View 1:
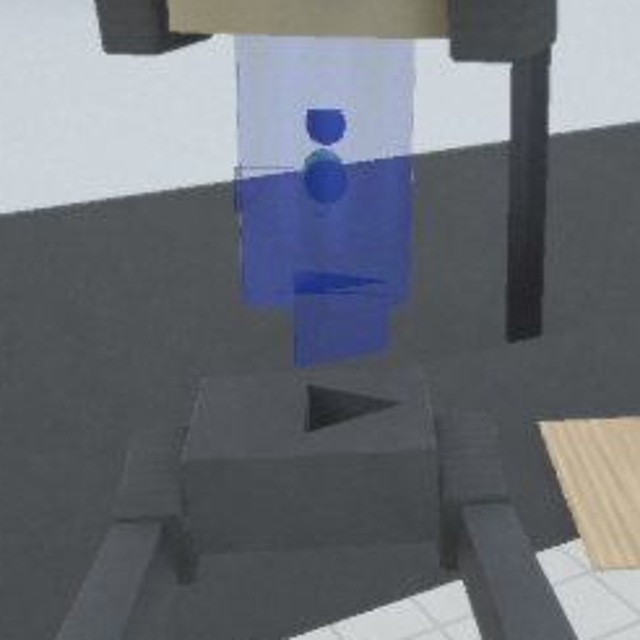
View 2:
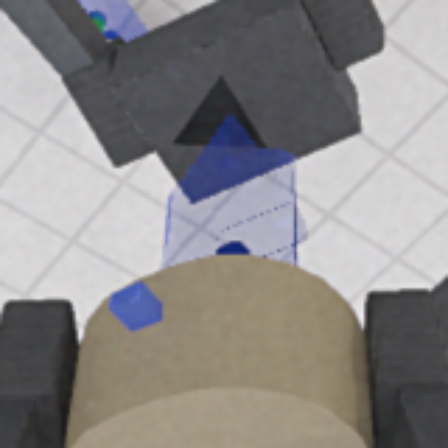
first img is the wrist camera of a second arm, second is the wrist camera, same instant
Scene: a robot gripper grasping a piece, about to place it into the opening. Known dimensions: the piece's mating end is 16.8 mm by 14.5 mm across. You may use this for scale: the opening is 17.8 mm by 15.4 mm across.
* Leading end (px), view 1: x=325, y=351
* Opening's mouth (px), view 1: x=338, y=406
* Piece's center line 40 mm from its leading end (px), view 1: x=326, y=79
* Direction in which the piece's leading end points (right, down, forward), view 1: [-0.02, 0.94, 0.34]
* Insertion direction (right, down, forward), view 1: [0.03, 0.91, 0.42]
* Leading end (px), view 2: x=231, y=153
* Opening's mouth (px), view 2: x=220, y=123
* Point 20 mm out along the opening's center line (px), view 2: x=217, y=187
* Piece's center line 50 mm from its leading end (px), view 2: x=223, y=371
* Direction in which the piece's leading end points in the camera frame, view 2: [-0.04, -0.71, 0.70]
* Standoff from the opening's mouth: 8.5 mm
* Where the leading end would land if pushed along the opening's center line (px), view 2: x=232, y=127
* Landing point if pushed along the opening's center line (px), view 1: x=328, y=402
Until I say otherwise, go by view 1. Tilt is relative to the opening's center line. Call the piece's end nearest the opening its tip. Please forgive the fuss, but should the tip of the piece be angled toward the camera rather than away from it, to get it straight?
No
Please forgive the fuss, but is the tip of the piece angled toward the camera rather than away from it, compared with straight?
Yes
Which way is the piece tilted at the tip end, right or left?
Left
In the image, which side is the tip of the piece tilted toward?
Left
